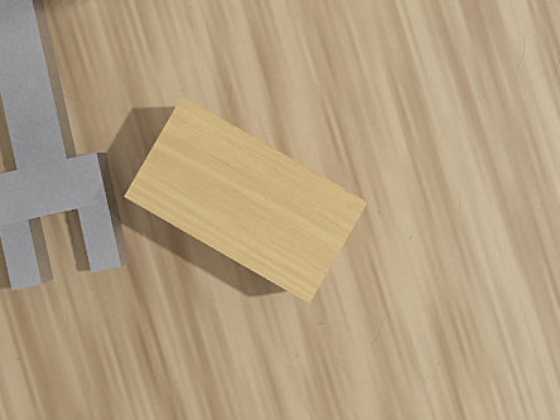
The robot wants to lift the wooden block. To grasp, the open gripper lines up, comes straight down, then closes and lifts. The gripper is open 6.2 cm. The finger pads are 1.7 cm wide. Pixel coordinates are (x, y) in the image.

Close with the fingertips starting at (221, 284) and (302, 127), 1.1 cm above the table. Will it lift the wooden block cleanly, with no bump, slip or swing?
Yes
